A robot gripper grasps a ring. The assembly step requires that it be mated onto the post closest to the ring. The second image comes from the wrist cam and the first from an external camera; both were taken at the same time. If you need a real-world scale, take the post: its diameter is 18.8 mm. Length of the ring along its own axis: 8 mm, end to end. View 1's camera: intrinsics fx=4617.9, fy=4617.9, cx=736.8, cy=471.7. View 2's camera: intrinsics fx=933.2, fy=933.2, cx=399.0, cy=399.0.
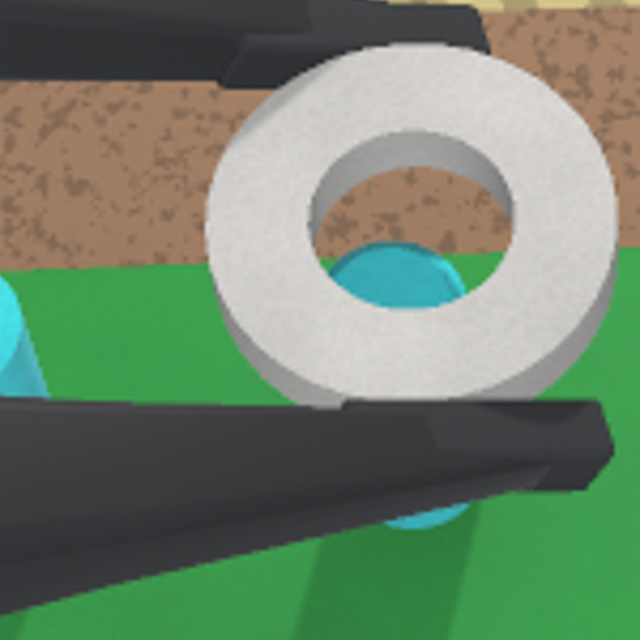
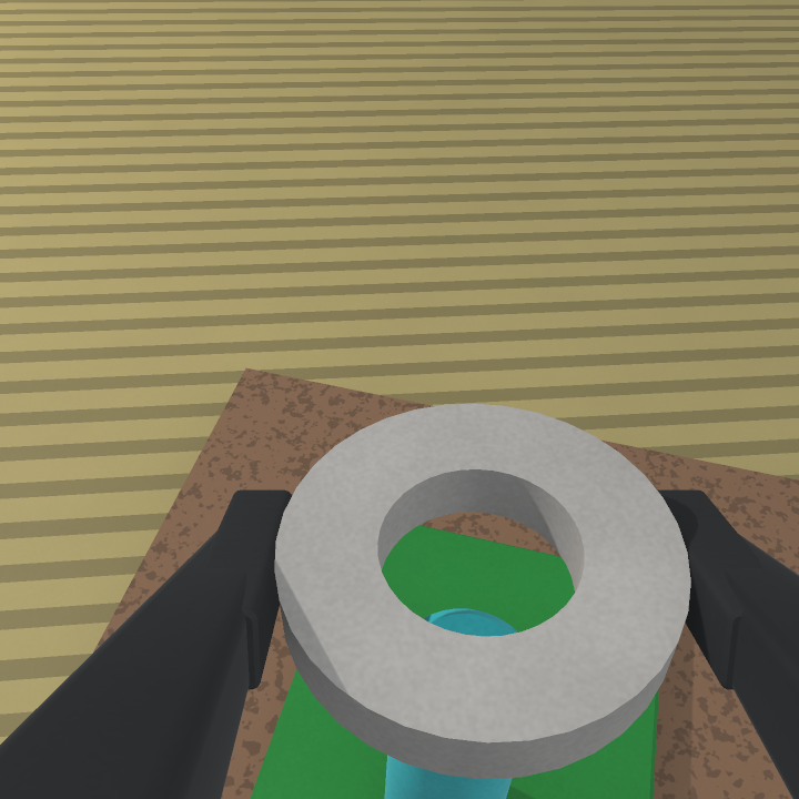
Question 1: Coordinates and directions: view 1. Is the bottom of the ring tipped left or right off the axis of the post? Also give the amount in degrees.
1° left

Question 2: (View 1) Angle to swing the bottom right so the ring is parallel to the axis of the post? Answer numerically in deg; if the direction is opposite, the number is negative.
1

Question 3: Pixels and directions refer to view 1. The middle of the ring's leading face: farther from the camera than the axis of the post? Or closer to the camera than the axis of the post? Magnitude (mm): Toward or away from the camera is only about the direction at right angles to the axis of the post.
0.2 mm farther

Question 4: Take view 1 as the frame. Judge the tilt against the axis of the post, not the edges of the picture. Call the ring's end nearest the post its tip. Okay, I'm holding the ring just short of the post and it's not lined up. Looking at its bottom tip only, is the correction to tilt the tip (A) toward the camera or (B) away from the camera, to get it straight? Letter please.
B
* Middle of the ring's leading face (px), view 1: [415, 254]
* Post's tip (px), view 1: [388, 303]
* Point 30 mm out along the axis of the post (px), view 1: [369, 186]
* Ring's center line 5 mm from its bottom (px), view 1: [413, 233]
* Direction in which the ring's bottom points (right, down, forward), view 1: [-0.01, 0.45, 0.89]
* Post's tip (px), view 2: [467, 663]
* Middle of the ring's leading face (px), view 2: [476, 588]
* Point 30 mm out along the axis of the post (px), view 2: [493, 519]
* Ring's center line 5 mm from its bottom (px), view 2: [478, 563]
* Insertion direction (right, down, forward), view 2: [-0.04, 0.70, 0.71]
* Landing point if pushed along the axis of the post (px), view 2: [468, 636]
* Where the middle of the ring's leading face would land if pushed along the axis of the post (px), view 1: [421, 296]

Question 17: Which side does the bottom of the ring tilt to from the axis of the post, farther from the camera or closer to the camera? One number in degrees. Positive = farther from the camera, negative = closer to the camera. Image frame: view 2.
-1
